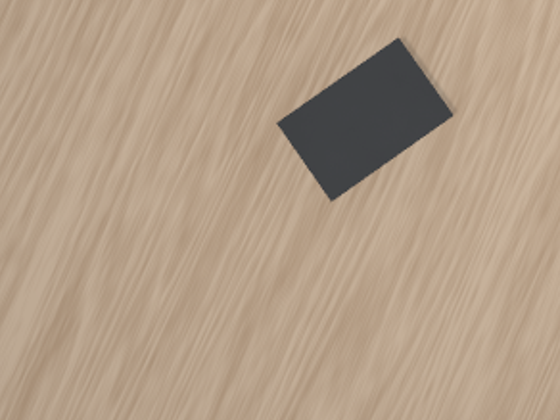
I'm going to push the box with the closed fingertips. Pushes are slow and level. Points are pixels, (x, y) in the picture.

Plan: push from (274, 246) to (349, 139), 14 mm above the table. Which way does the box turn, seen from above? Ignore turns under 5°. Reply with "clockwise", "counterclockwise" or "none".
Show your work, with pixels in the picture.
In the picture, it goes mostly up.
The center of mass is at (364, 118).
The push's line passes through the center of mass.
Pushing up, through the center of mass, slides it with almost no turn.
Answer: none
